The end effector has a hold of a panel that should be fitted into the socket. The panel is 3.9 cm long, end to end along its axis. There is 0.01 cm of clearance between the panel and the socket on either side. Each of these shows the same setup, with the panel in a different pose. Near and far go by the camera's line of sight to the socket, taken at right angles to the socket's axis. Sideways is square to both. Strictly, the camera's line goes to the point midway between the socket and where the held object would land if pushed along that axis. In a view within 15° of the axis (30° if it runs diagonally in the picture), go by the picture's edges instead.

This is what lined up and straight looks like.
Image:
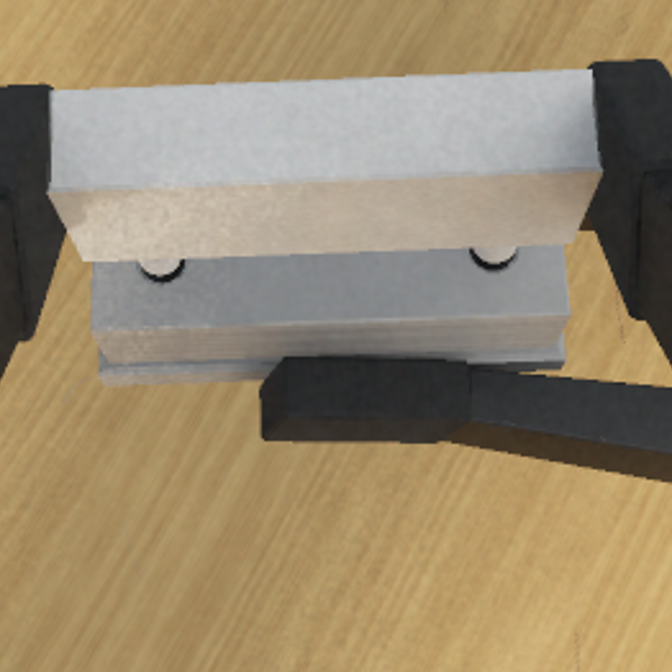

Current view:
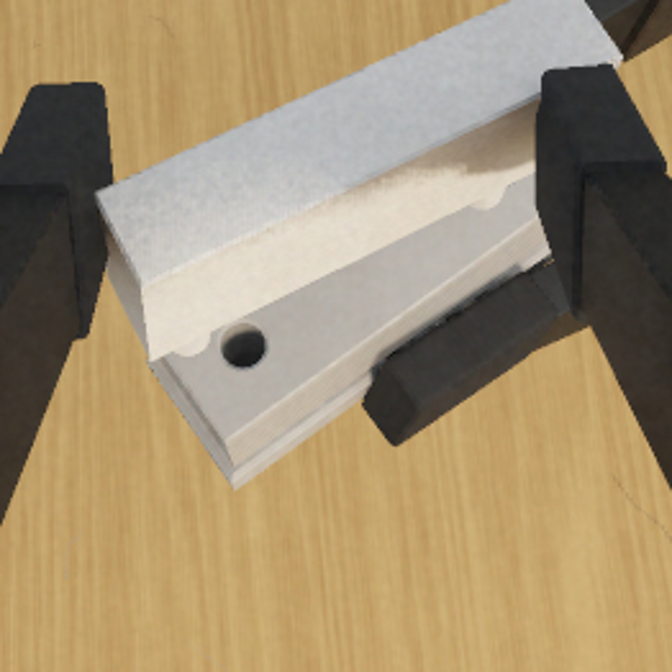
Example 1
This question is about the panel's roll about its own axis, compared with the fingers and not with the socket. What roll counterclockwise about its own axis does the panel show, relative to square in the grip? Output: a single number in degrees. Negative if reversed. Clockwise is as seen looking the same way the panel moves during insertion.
27
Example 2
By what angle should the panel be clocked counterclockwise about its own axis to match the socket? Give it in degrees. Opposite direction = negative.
8
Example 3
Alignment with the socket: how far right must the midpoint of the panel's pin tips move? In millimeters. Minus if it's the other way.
4.5
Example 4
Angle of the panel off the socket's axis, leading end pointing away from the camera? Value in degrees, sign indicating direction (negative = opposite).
-3
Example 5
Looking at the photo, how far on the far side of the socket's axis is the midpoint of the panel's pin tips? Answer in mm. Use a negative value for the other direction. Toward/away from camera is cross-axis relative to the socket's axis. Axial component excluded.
-3.7
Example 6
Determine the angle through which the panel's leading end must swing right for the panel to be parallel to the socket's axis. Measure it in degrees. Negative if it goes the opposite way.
4

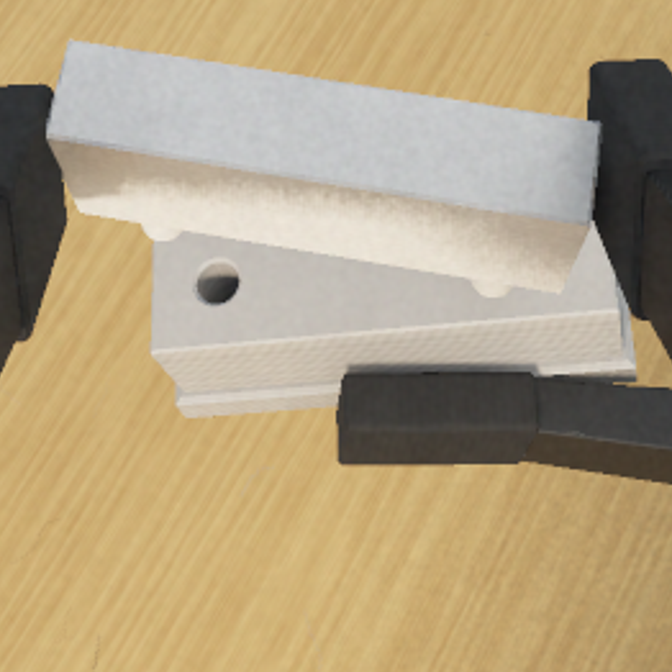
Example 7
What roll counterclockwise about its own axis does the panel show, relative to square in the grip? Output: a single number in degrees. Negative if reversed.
-12
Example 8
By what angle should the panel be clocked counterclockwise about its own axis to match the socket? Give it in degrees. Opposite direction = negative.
12
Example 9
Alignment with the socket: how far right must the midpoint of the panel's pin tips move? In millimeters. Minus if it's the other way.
4.5
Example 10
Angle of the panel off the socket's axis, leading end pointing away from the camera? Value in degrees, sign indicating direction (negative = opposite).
9
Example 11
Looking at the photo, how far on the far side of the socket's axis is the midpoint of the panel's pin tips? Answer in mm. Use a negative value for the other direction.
1.8
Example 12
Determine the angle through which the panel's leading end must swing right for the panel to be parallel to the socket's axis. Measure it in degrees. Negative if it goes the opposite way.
7

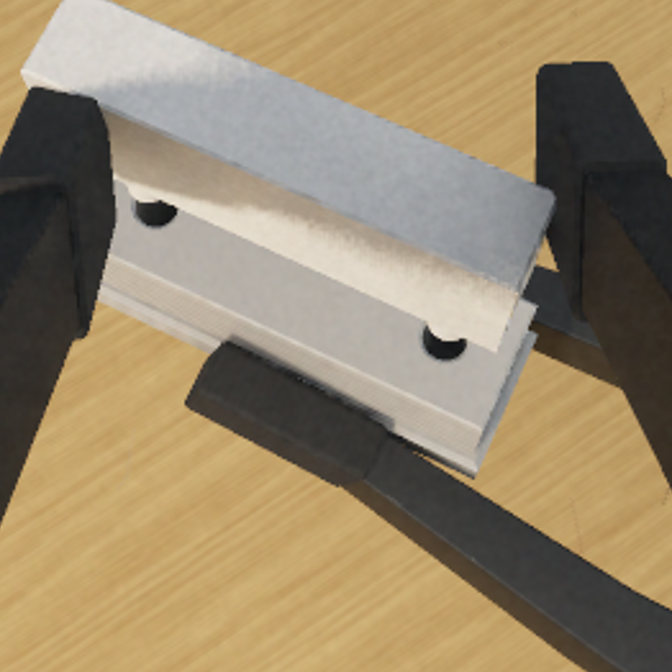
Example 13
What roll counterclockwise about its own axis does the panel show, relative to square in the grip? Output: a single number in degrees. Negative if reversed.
-28
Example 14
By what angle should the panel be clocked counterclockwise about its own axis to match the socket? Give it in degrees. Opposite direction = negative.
0
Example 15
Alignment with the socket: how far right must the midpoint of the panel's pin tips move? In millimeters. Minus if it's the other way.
0.0
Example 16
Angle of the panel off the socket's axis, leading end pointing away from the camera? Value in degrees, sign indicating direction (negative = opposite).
0
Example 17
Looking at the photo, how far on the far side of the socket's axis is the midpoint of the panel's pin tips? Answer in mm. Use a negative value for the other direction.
0.0
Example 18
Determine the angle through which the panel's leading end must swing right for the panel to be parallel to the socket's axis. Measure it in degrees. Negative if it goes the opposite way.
0

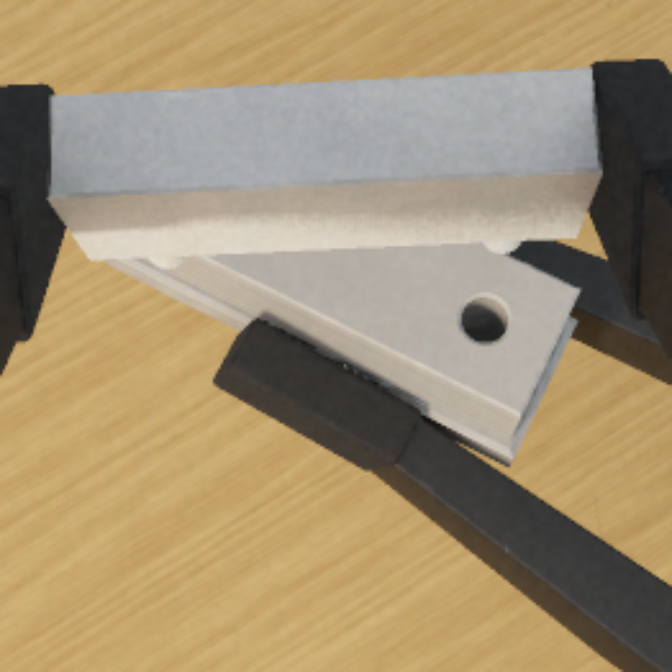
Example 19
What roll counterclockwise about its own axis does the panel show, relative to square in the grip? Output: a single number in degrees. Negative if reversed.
0
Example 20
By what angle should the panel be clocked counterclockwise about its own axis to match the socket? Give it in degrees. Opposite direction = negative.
-29
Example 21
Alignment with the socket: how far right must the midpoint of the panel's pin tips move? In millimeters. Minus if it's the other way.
0.1
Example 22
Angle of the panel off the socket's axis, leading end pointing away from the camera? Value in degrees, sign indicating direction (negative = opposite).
2
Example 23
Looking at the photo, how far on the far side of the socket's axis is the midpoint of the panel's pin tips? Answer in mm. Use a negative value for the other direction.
0.0
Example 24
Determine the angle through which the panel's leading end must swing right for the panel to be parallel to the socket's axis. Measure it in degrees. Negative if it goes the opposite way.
-2

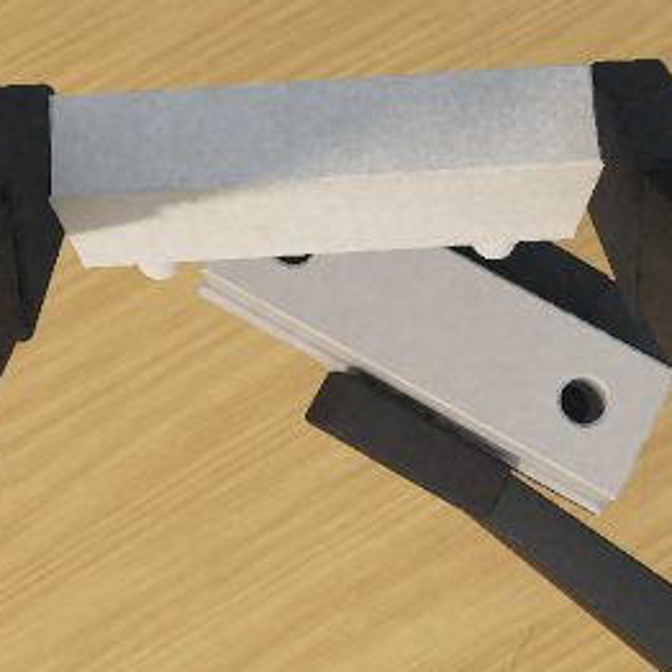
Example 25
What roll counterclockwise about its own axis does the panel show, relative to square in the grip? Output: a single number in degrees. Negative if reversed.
1
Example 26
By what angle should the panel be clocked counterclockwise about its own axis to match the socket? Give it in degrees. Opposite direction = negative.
-32
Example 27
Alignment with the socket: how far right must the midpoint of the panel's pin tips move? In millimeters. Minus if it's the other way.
13.5
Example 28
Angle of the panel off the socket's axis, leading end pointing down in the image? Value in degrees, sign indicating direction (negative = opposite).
9
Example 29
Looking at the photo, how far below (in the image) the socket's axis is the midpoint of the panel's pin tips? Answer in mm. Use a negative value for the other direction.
-8.0

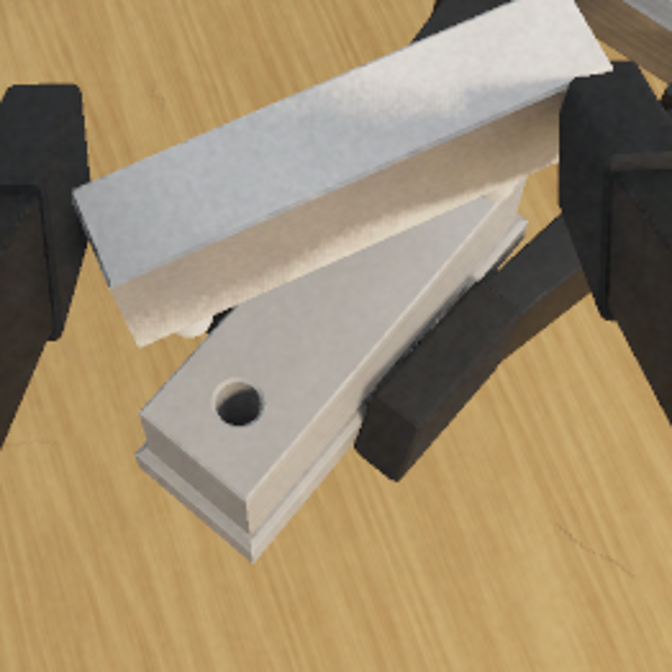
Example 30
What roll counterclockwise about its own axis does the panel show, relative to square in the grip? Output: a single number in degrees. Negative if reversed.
23
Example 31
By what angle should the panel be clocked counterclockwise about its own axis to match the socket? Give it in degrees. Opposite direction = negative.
26
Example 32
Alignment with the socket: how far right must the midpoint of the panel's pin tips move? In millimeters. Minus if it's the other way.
-0.1
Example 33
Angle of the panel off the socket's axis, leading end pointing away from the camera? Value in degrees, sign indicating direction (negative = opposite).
7
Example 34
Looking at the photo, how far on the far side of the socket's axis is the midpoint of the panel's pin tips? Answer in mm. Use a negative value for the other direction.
0.0
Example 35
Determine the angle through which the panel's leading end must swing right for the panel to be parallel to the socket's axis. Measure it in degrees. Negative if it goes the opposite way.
-1

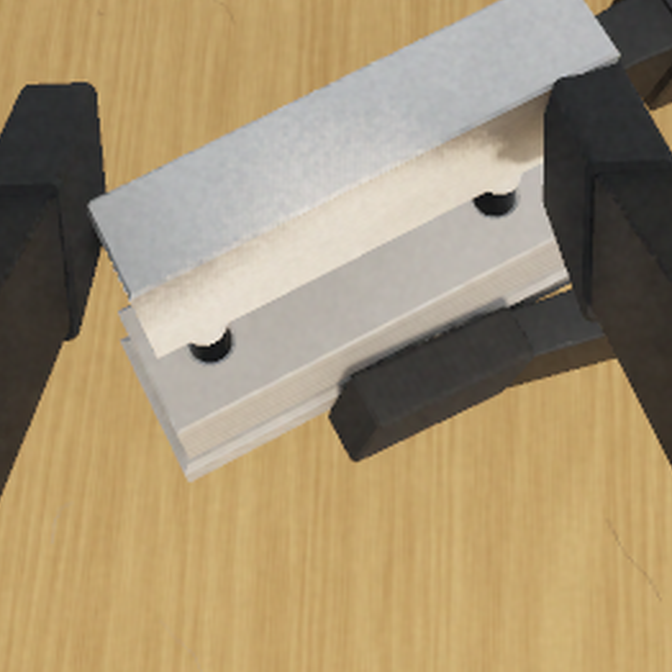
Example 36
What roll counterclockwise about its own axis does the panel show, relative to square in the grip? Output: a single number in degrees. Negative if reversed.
26
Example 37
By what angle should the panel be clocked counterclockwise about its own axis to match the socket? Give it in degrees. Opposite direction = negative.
0
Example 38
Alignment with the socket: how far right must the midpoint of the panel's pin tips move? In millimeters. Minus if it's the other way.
0.1
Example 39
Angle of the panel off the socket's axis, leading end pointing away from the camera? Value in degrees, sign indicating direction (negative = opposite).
0
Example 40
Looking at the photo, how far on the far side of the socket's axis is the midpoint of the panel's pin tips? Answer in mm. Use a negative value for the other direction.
0.0
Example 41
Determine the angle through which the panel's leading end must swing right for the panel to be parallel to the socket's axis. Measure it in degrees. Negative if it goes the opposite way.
0
